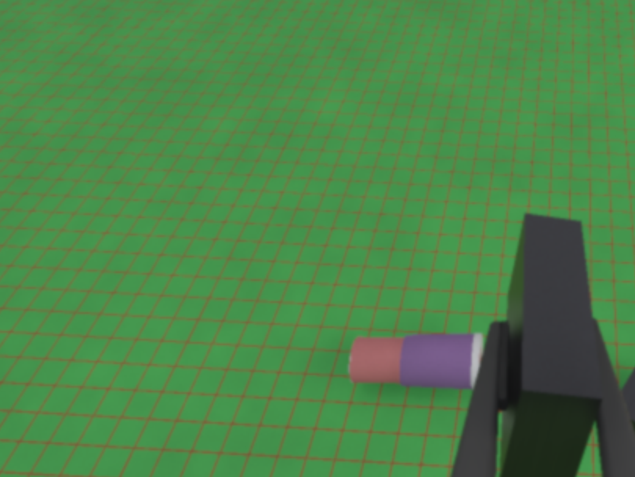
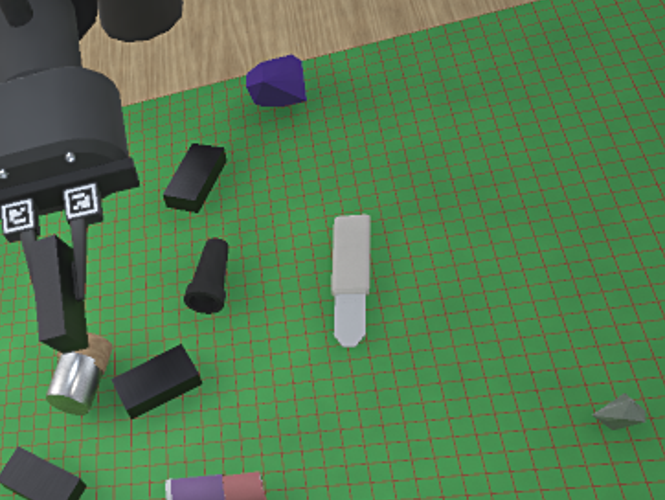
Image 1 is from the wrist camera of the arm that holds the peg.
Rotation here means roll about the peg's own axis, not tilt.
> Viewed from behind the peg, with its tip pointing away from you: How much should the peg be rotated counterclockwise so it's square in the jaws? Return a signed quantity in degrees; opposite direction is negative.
12
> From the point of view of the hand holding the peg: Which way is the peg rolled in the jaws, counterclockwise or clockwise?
Clockwise
